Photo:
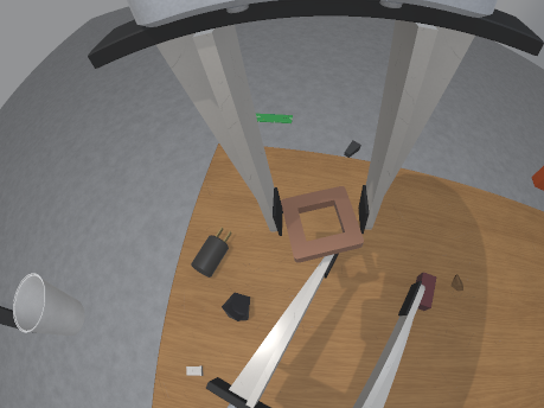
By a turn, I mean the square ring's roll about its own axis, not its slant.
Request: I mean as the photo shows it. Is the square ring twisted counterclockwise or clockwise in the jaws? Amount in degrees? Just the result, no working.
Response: 13.2° counterclockwise
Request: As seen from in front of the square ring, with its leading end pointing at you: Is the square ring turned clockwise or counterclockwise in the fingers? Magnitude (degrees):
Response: 13.2° clockwise
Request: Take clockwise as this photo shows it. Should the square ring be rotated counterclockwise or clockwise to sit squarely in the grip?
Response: clockwise
